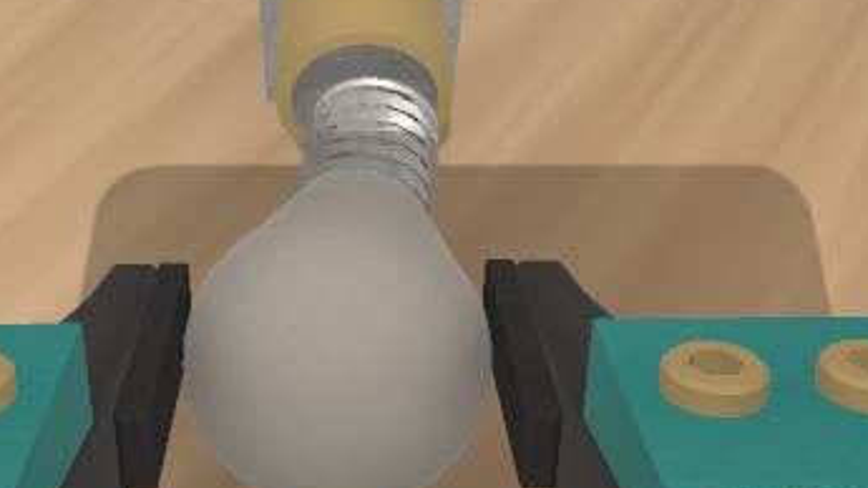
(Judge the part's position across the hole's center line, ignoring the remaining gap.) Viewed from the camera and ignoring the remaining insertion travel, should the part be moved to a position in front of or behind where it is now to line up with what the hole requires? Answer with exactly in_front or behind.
in_front
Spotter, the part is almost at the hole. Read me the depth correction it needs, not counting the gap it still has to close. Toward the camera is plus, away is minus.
+0.8 mm
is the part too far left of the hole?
no
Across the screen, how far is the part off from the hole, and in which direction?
1.0 mm to the right
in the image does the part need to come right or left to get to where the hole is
left
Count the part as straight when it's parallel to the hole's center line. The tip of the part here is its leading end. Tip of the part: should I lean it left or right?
Left.
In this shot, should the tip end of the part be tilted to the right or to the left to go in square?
It should be tilted to the left.
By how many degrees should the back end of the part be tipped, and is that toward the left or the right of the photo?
8°, toward the right.
